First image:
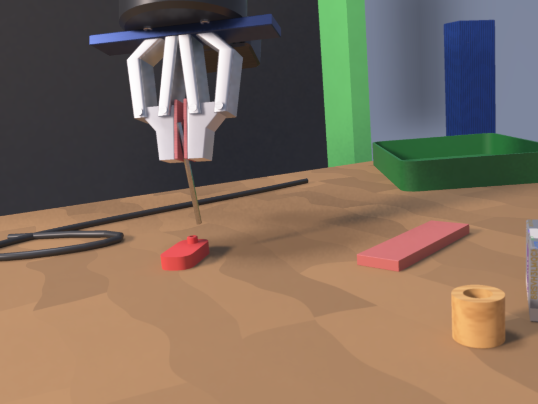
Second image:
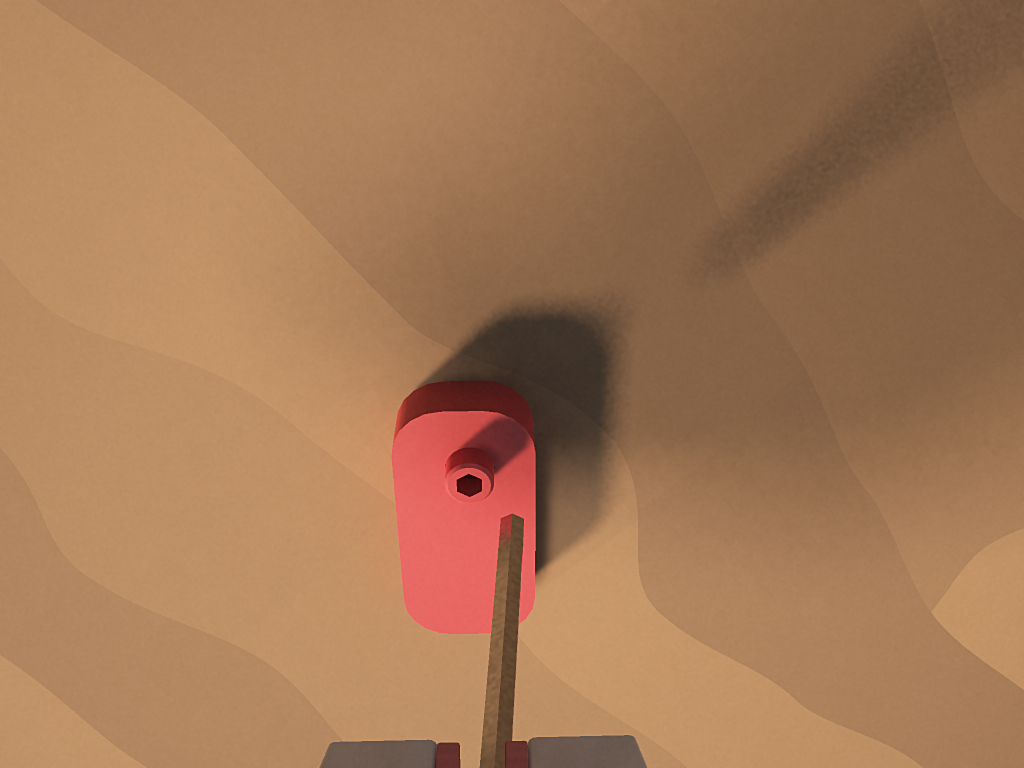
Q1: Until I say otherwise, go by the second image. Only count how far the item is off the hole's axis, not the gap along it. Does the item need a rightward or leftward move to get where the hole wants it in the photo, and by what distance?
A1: Leftward, 5.3 mm

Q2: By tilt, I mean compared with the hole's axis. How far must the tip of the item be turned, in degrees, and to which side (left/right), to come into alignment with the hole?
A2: 4 degrees, left

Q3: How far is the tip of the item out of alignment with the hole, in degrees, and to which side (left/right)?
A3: 4 degrees, right

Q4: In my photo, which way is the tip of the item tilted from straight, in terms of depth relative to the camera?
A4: Toward the camera

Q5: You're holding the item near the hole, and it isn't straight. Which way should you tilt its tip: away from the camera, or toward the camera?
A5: away
